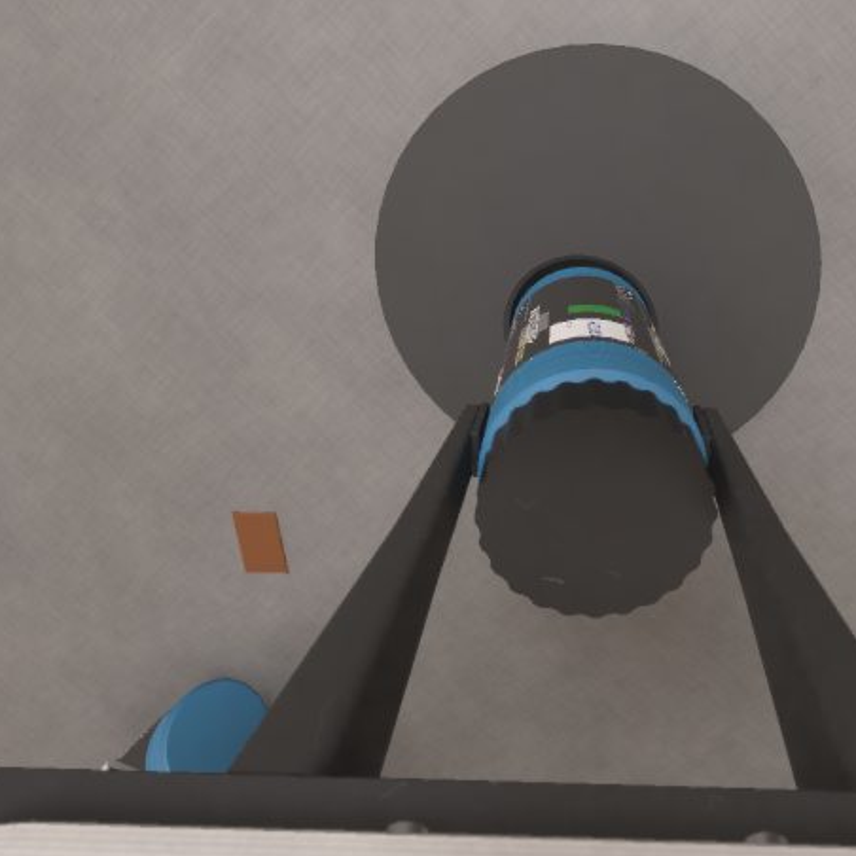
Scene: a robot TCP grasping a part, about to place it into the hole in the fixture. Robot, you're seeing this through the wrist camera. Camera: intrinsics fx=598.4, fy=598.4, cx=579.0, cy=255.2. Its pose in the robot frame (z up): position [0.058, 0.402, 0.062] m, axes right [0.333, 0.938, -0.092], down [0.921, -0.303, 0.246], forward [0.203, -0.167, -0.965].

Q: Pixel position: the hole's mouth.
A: [579, 330]
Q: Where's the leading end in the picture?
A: [581, 333]
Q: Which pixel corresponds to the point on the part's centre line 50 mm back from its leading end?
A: [586, 395]
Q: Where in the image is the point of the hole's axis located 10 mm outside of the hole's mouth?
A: [577, 340]
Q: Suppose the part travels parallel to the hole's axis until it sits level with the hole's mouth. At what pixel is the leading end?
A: [582, 330]
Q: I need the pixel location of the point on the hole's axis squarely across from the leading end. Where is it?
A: [579, 333]
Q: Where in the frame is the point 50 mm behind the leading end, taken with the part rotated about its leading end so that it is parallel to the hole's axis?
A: [566, 398]
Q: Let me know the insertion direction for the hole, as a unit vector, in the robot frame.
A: [0.00, 0.00, -1.00]
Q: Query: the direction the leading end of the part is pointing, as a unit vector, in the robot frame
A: [-0.02, -0.12, -0.99]
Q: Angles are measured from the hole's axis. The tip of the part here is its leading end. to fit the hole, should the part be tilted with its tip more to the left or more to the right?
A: right
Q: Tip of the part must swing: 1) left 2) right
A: 2
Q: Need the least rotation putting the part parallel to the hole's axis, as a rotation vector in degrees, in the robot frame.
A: [7, -1, 0]
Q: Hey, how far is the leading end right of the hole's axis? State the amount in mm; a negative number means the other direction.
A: 1
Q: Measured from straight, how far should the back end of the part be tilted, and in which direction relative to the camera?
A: 2.5°, away from the camera
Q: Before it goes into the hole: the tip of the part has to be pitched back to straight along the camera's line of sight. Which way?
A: Toward the lens
